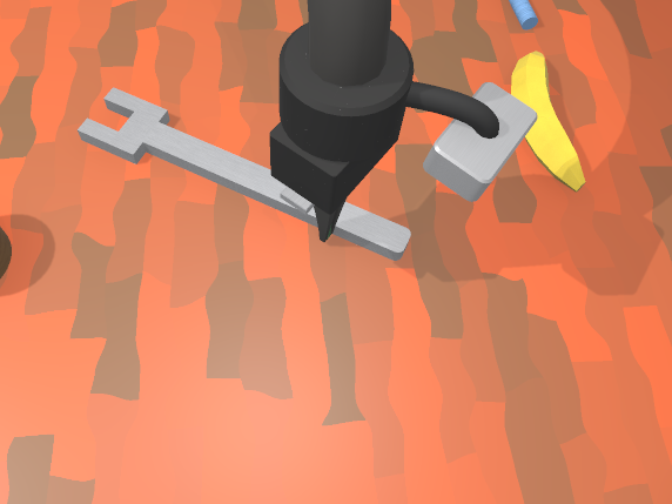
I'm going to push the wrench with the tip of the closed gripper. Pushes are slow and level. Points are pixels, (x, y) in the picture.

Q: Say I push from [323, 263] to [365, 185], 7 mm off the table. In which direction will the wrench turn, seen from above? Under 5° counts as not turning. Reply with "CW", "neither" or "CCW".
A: CCW
